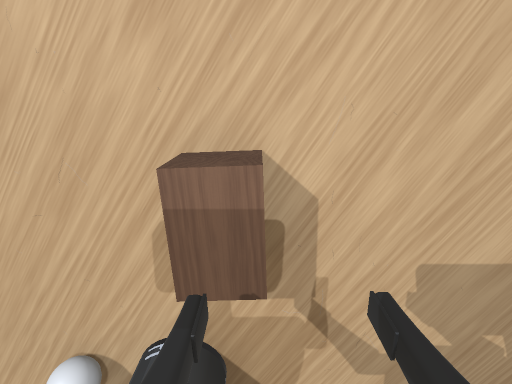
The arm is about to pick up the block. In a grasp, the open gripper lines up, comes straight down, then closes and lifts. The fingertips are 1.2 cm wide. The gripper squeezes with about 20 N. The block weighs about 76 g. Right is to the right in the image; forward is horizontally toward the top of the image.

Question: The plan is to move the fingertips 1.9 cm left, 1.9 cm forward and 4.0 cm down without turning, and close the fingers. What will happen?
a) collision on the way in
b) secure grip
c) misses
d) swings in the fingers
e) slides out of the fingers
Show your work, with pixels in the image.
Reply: Open fingertips: (183, 221) and (307, 219)
Their height above the table: 2.3 cm
Way in: a finger hits the block at (171, 226).
Answer: a

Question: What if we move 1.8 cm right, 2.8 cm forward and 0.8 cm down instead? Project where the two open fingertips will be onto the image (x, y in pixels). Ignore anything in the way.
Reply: (251, 233) and (414, 230)
